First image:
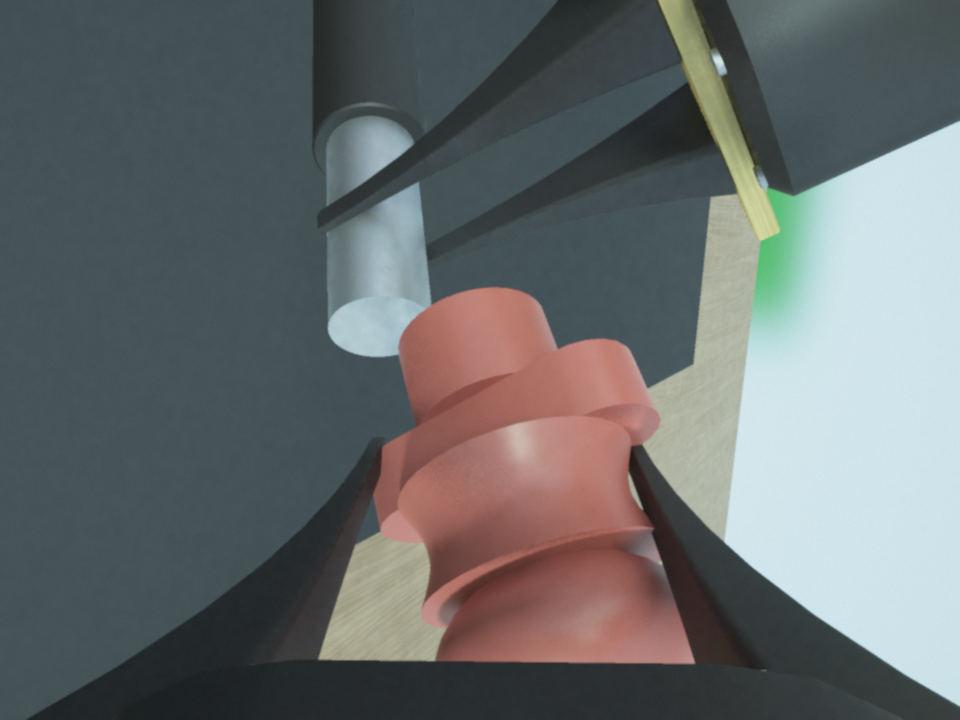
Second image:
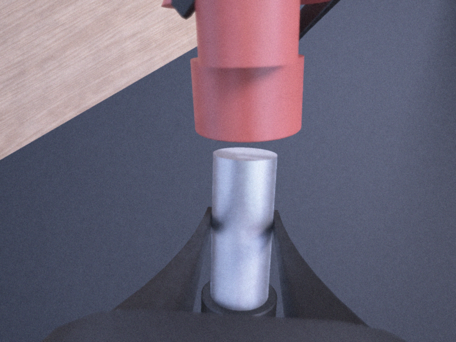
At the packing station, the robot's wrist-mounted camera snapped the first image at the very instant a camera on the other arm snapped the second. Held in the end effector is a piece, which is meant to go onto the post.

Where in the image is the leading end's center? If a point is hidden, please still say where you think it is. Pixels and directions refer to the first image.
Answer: [471, 336]
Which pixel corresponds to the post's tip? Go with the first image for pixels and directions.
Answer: [381, 328]
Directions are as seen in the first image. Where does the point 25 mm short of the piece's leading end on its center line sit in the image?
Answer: [503, 438]
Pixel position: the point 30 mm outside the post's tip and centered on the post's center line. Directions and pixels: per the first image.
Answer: [387, 443]
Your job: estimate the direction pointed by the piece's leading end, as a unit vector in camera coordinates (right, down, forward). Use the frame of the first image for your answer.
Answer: [-0.25, -0.81, 0.53]
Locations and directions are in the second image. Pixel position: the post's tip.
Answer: [245, 153]
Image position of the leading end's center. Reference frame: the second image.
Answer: [247, 127]
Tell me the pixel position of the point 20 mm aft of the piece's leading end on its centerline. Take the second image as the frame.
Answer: [246, 58]
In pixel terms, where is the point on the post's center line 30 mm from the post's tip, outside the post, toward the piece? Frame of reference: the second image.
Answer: [248, 71]
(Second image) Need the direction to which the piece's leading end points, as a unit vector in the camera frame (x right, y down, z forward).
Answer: [0.04, 0.93, 0.37]
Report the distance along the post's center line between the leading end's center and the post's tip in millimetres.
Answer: 13.1 mm
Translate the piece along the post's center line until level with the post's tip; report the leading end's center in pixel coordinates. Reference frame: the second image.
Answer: [245, 169]
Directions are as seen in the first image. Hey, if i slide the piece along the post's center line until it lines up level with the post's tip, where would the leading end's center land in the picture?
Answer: [465, 287]
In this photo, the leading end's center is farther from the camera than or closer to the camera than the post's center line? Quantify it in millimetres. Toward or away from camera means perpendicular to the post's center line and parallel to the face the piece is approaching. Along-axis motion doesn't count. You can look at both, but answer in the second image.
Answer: 23.4 mm closer
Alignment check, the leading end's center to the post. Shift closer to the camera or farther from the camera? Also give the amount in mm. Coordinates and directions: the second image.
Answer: 23.4 mm farther
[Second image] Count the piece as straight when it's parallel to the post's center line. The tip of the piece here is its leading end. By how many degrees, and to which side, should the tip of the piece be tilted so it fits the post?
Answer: 3° to the left
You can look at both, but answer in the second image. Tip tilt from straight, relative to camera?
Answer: 7° away from the camera.
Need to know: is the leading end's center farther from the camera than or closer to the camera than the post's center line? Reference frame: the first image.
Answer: closer
